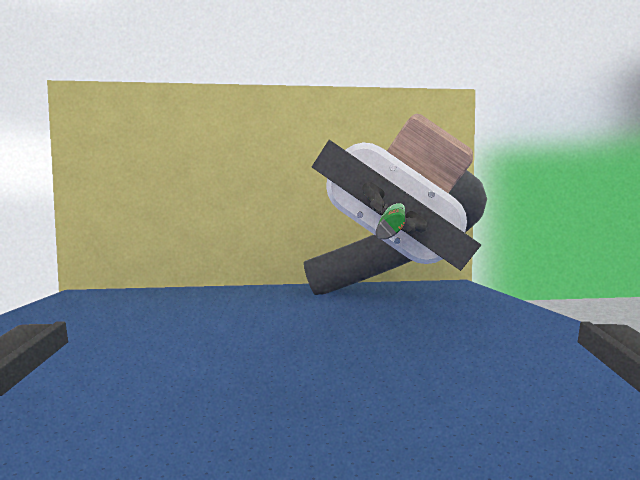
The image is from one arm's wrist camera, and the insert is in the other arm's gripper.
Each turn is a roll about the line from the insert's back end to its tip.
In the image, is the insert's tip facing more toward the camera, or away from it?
Toward
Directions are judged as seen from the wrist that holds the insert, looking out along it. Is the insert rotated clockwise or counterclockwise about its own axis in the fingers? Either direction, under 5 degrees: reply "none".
Counterclockwise
